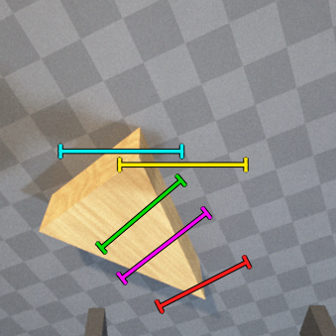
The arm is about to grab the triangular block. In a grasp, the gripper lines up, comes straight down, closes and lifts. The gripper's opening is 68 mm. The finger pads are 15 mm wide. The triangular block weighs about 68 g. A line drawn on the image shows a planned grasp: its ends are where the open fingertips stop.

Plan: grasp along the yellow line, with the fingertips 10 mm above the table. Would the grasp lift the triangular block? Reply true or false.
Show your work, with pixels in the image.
Open fingertips: (119, 164) and (245, 164)
Way in: a finger hits the triangular block at (116, 200).
Answer: false
